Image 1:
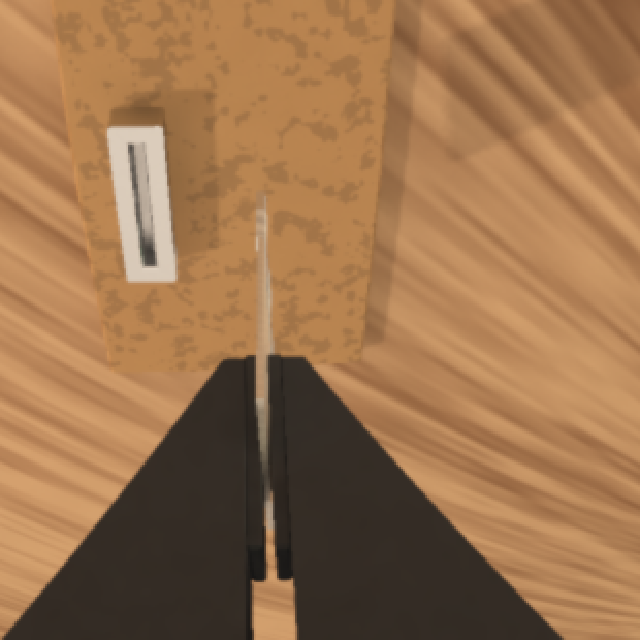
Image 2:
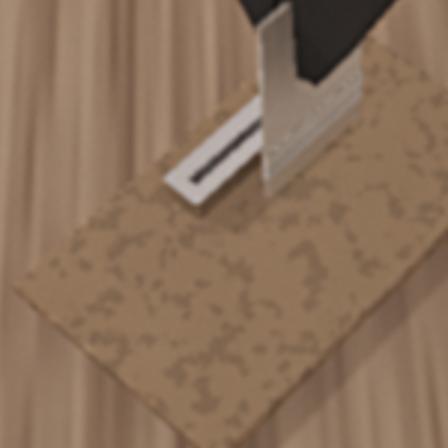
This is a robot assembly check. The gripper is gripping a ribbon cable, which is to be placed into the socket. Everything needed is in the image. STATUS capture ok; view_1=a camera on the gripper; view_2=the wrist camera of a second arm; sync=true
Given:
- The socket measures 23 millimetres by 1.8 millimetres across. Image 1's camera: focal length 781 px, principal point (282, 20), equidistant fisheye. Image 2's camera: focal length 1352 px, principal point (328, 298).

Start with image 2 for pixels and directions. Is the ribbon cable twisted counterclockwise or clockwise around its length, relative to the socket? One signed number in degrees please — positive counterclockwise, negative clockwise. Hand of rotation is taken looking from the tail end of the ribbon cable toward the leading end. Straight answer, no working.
2
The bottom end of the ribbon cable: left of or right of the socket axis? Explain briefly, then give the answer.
Leading end at (313, 153), socket at (240, 138)
Gap along the axis ≈ 11.6 mm
Pushed straight in, it lands at (314, 194)
Its miss has a component of 70.7 px right
Scale that way ≈ 6.04 px/mm
Offset = 70.7 / 6.04 = 11.7 mm
So: Right
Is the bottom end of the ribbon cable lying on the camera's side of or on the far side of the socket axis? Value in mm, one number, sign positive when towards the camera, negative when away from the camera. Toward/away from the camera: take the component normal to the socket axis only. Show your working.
Image 2: leading end at (313, 153), socket at (240, 138)
Image 1: leading end at (265, 260), socket at (143, 210)
Let g be the gap along the axis, d the offset away from image 2's camera, and s the offset to the right in image 2
s ≈ 11.7 mm
In image 2 it looks -3.4 mm out along the axis: 0.58 g + 0.81 d - 0.04 s = -3.4
In image 1 it looks 5.2 mm out along the axis: 0.63 g - 0.45 d - 0.64 s = 5.2
Solving: g = 11.6 mm, d = -11.9 mm
So: 11.9
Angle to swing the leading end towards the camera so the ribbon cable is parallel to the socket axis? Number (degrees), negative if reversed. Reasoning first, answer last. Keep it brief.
If it were straight, the ribbon cable would be seen about 35° from end-on
It's seen about 41° from end-on
Its tail end leans 41 - 35 = 6° away from the camera, so its leading end points towards the camera
So: -6
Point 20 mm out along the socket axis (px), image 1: (134, 309)
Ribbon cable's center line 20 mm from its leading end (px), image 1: (265, 367)
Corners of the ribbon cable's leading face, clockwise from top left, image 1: (256, 191), (265, 190), (272, 321), (264, 322)
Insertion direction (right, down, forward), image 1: [-0.09, -0.42, 0.90]
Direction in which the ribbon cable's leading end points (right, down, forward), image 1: [-0.02, -0.34, 0.94]
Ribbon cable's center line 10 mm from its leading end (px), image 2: (313, 109)
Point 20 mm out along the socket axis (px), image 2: (233, 62)
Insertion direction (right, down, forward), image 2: [0.00, 0.48, 0.88]
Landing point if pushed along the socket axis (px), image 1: (259, 207)
